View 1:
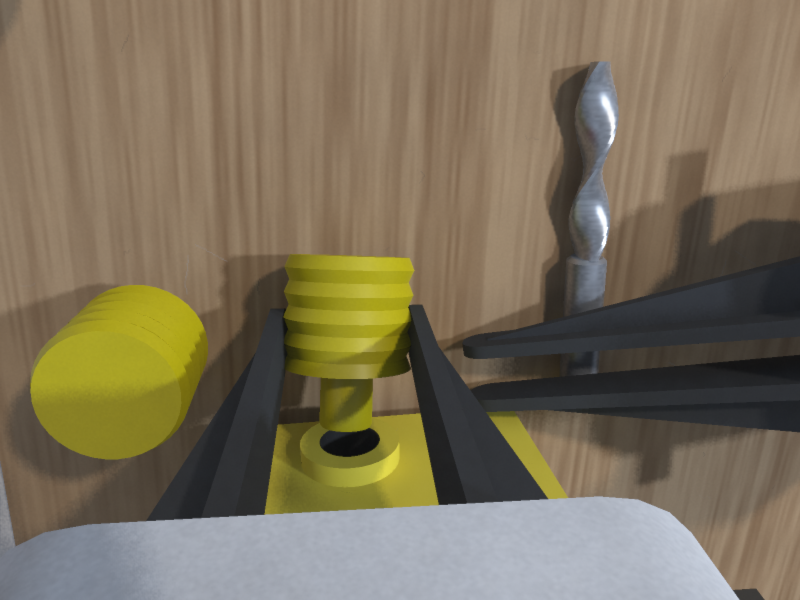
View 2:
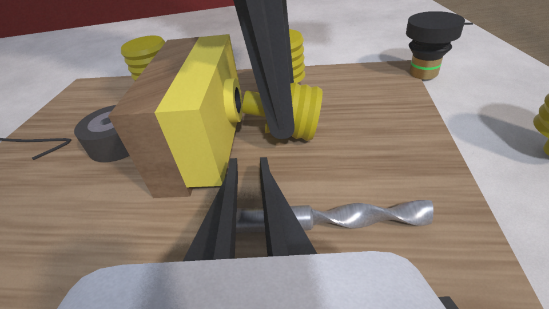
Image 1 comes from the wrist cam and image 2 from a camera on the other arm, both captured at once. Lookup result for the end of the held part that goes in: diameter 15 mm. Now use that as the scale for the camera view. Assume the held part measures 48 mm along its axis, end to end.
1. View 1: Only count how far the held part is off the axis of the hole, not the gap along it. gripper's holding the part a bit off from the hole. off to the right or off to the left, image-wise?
to the left

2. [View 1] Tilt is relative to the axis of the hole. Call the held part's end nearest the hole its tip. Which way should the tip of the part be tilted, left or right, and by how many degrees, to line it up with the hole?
Right, 4 degrees

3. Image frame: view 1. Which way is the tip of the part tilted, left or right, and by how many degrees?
Left, 4 degrees

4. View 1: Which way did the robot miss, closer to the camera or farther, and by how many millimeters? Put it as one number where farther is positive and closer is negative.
+2 mm

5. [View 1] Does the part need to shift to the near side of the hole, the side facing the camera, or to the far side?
near

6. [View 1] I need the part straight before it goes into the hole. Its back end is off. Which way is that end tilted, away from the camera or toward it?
Away from the camera.

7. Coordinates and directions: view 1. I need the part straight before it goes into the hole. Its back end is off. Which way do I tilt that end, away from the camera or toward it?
Toward the camera.

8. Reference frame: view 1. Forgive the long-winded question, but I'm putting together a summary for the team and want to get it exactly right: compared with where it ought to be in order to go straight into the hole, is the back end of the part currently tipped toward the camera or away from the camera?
Away
